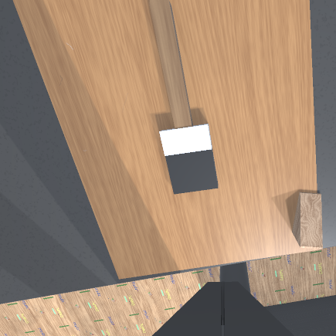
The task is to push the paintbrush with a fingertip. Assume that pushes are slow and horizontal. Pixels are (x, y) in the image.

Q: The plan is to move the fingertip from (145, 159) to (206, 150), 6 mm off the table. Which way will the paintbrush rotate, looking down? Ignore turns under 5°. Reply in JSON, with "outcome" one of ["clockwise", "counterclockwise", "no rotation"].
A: {"outcome": "counterclockwise"}
